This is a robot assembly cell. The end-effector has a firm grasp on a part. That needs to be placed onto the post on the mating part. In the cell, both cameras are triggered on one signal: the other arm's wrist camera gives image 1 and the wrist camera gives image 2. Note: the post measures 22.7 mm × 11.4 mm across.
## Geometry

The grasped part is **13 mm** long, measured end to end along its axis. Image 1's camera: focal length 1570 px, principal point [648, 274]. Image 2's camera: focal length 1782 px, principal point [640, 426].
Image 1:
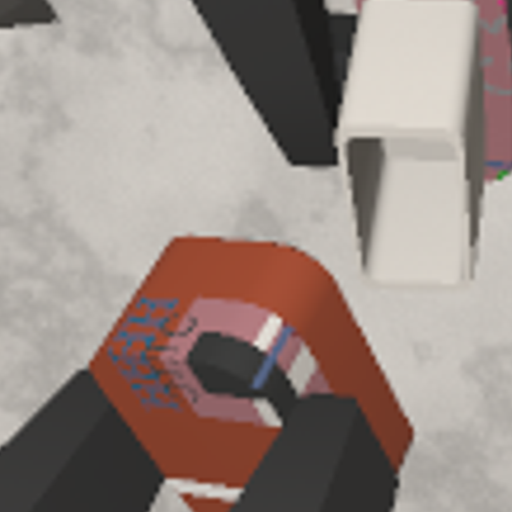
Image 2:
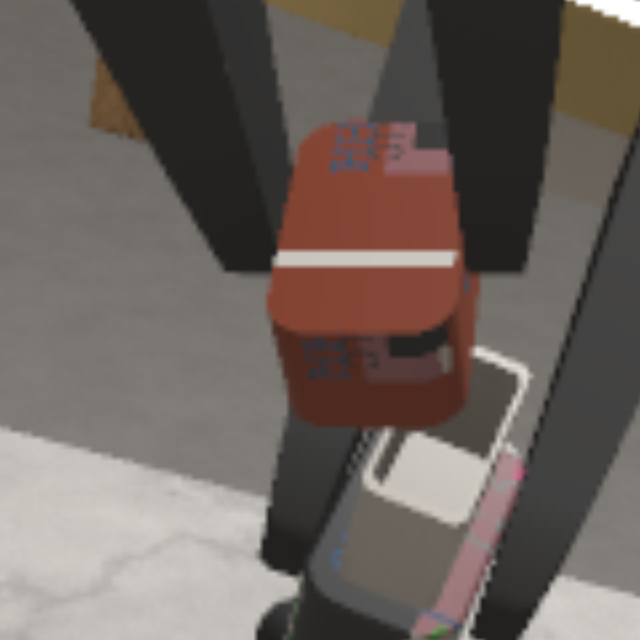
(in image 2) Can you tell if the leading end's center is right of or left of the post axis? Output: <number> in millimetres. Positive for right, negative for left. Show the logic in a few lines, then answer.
Leading end at [390, 319], post at [449, 425]
Gap along the axis ≈ 14.6 mm
Pushed straight on, it lands at [367, 406]
Its miss has a component of 84.0 px left
Scale that way ≈ 9.73 px/mm
Offset = 84.0 / 9.73 = 8.6 mm
Answer: -8.6
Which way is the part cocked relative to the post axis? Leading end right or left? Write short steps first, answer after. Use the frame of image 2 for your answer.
Leading end at [390, 319]
10 mm back along its center line: [378, 244]
If it were straight, that would be at [408, 252]
The difference has a component of 31.2 px left
At about 10.95 px/mm, that's 31.2 / 10.95 = 2.8 mm
Its tail end leans asin(2.8 / 10) = 16° that way, so its leading end points right
Answer: right
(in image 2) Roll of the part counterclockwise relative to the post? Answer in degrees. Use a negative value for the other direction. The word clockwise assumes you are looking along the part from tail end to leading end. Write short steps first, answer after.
Across its leading end, its midline runs from [304, 318] to [476, 320]
Matched to the post, that would run from [310, 302] to [472, 336]
So it's rolled about 15° counterclockwise
Answer: 15
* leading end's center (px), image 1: [296, 346]
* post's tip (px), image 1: [407, 213]
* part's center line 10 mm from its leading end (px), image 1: [245, 436]
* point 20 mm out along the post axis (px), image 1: [382, 387]
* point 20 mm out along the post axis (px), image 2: [489, 305]
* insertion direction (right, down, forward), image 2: [-0.27, 0.57, 0.77]
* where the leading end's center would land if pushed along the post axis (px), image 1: [320, 223]
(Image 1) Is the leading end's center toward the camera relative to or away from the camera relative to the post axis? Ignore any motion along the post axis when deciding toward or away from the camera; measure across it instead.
away
